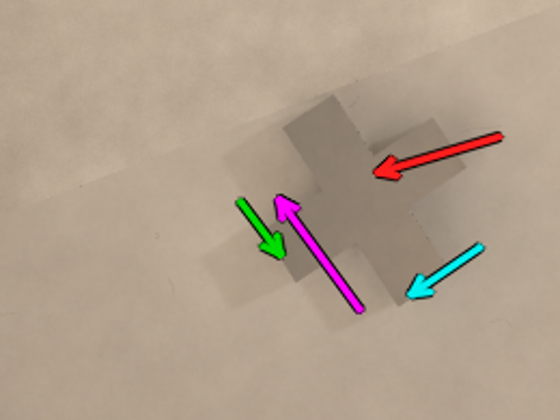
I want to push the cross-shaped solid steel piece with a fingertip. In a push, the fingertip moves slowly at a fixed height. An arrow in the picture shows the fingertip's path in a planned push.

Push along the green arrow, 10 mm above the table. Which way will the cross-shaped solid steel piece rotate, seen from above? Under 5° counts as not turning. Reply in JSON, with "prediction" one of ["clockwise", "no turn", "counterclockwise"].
{"prediction": "counterclockwise"}
